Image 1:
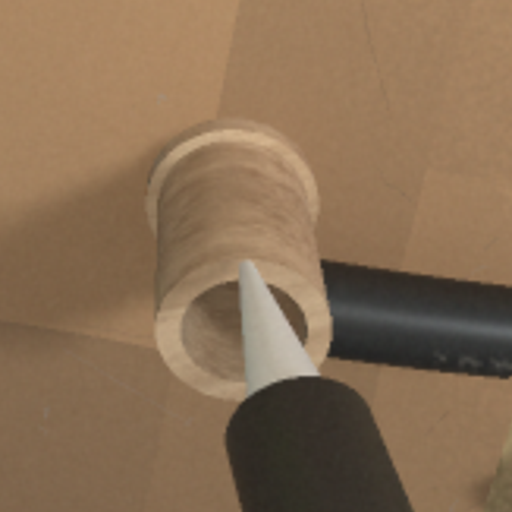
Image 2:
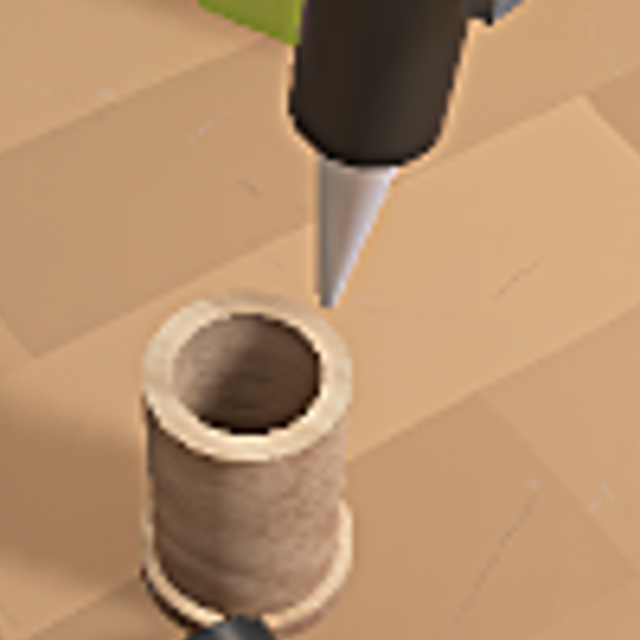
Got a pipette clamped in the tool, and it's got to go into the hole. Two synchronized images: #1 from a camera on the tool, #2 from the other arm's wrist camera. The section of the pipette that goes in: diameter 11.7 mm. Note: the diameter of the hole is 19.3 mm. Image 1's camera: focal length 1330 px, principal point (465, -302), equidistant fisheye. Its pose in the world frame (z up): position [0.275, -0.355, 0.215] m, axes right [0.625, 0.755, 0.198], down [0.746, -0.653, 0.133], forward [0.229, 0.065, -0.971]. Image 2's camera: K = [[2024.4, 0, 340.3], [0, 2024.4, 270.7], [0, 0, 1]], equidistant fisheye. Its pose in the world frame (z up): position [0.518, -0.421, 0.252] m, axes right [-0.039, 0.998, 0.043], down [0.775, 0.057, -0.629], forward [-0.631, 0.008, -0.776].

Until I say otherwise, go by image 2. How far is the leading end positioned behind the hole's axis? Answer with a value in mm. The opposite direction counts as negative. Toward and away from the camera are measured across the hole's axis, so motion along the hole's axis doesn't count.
9.6
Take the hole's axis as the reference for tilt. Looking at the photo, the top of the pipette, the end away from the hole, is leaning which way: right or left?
right
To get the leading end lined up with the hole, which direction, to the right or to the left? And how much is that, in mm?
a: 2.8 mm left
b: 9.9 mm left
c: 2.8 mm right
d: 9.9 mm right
b
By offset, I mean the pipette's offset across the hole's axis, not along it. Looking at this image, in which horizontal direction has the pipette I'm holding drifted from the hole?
To the right.
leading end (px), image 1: (246, 267)
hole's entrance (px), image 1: (244, 332)
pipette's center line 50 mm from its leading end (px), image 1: (318, 489)
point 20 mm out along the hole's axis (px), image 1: (252, 412)
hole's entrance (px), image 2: (247, 373)
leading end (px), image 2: (327, 301)
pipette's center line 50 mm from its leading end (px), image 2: (379, 46)
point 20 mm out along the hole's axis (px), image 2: (248, 274)
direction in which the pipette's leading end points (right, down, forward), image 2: [-0.12, 0.57, 0.82]
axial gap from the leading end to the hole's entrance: 3.1 mm
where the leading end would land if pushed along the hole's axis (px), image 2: (326, 316)
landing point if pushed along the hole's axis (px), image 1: (245, 256)
